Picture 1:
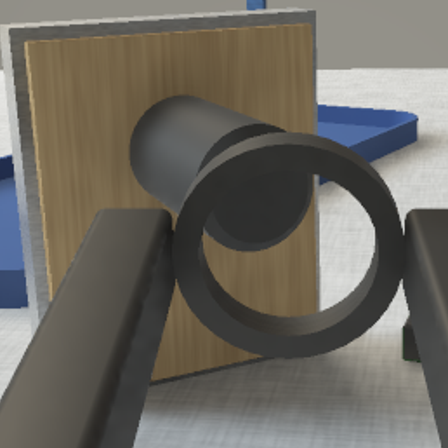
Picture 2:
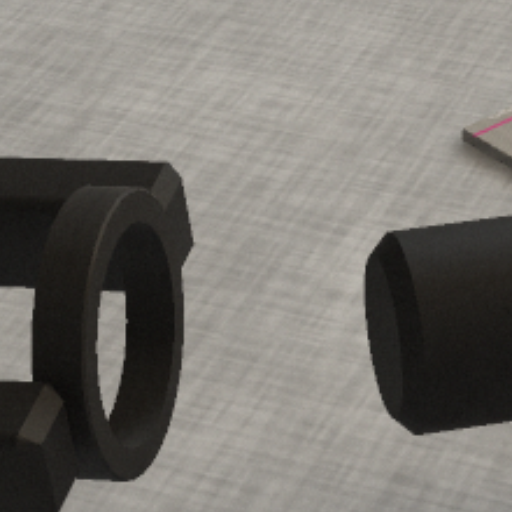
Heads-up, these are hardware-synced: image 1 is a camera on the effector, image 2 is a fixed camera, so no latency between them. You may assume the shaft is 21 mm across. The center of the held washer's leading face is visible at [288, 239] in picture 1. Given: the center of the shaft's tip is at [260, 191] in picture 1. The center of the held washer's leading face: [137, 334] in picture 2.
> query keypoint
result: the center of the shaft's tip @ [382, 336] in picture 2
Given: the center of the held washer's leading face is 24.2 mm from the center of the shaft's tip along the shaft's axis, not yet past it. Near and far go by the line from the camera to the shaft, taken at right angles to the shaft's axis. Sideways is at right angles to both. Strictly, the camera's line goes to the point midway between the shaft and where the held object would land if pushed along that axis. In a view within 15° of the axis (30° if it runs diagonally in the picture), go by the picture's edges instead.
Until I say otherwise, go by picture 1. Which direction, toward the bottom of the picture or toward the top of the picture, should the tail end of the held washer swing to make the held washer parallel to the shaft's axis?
Up

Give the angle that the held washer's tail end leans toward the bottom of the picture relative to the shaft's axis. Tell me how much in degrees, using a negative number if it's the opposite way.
19

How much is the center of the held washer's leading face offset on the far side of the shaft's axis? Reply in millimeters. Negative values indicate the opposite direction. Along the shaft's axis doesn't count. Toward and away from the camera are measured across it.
-5.3

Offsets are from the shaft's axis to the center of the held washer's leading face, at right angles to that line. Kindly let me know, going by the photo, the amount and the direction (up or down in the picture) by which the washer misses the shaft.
Down, 4.1 mm

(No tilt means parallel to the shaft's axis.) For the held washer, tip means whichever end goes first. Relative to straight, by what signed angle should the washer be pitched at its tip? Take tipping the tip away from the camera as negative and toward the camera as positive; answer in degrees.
+19°

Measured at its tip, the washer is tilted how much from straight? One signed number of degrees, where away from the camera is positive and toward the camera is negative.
+19°
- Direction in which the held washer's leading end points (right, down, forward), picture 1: [0.00, -0.37, 0.93]
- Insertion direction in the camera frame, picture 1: [-0.44, -0.24, 0.87]
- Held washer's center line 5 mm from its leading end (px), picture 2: [91, 332]
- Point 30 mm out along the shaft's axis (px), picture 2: [89, 377]
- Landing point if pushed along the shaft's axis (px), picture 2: [368, 302]
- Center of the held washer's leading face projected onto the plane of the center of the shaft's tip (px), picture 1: [221, 199]
